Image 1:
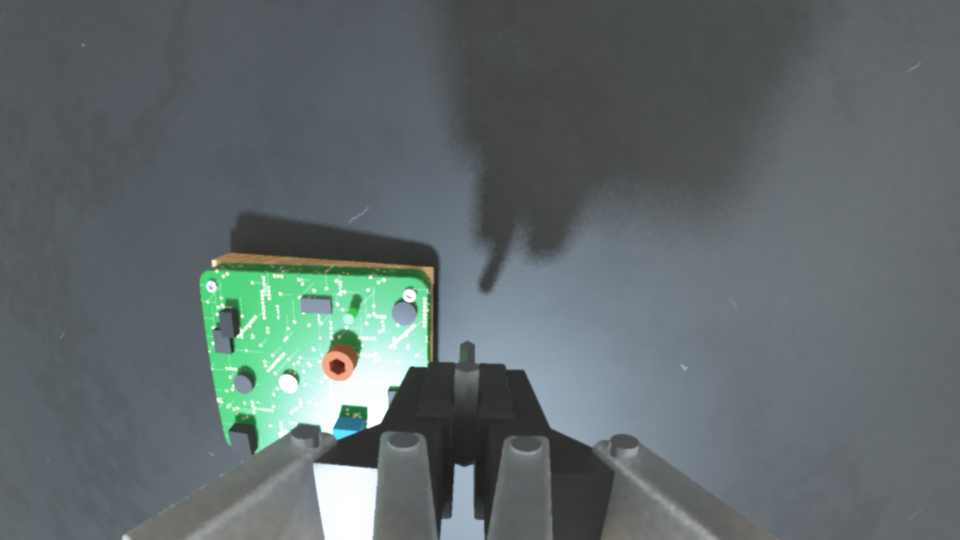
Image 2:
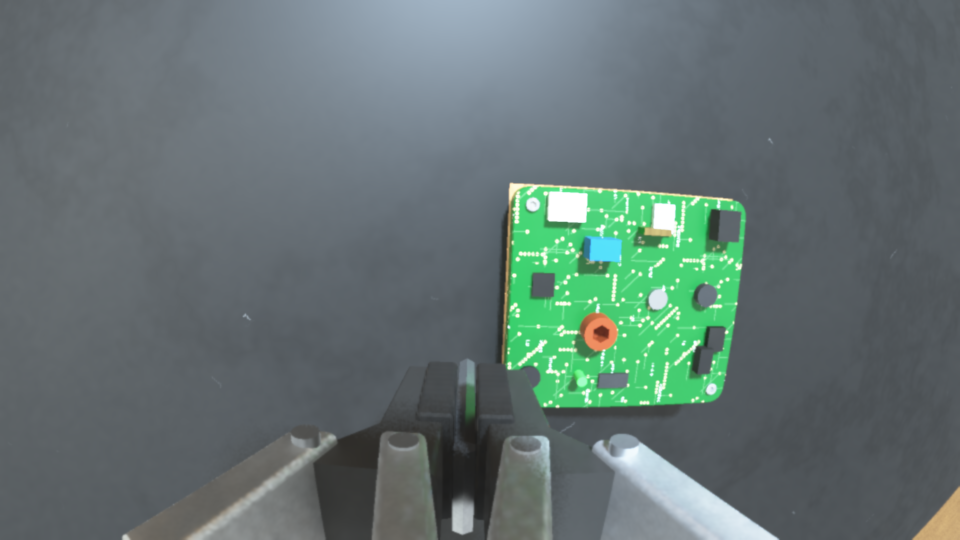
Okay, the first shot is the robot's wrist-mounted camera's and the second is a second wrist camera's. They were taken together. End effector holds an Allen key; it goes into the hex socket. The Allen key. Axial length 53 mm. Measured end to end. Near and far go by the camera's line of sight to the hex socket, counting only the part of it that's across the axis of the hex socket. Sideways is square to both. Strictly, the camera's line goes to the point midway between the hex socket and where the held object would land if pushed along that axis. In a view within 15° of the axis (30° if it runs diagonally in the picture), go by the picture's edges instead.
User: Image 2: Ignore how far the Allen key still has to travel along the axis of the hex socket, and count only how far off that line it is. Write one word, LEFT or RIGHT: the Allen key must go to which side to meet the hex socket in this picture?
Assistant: RIGHT

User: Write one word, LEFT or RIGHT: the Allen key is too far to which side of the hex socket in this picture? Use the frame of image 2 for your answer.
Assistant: LEFT
